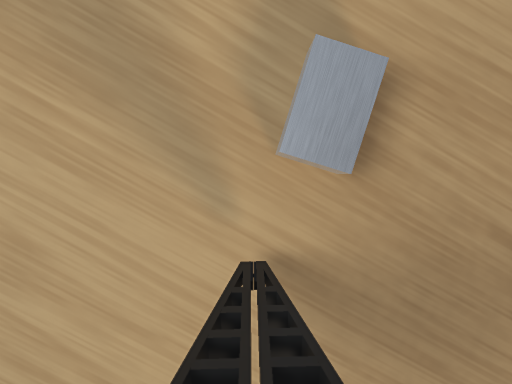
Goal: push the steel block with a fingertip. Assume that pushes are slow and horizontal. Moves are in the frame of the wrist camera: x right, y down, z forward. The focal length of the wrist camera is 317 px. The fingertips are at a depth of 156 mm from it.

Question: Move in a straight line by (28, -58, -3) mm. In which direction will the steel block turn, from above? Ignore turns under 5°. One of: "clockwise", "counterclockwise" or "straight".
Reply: straight
